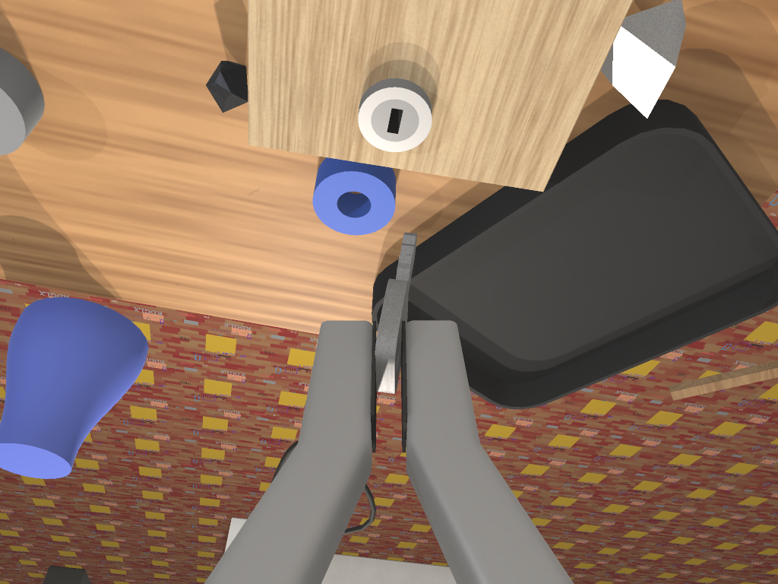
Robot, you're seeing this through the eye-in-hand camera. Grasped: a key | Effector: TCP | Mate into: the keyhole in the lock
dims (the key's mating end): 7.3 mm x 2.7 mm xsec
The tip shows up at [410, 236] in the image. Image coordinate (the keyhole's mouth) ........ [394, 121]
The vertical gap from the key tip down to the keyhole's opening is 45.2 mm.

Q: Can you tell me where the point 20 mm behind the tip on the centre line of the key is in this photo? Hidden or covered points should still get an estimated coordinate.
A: [398, 305]
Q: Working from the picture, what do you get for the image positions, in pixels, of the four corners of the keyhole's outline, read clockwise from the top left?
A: [391, 107], [403, 109], [398, 134], [386, 132]
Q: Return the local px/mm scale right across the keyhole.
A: 3.6
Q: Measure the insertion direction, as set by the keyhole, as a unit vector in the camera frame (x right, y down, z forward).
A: [0.03, -0.75, 0.66]
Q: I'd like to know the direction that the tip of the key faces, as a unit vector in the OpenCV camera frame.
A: [0.15, -0.77, 0.62]
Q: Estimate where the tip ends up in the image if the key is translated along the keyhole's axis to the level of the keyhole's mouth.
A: [411, 124]
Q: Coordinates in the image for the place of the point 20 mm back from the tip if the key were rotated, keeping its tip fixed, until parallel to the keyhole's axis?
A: [410, 303]
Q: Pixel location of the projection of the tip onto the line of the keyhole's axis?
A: [390, 233]
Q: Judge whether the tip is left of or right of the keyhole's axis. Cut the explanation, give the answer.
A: right
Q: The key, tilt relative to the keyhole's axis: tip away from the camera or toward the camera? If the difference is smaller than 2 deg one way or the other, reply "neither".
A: toward
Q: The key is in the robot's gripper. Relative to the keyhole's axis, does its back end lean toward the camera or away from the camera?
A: away
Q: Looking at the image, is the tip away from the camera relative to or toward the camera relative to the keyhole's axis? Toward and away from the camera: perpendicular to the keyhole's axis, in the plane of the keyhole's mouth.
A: away
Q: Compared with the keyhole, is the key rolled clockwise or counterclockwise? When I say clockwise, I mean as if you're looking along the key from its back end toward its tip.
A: counterclockwise
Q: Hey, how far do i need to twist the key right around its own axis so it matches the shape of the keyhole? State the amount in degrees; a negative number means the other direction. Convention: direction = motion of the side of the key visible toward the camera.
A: 10
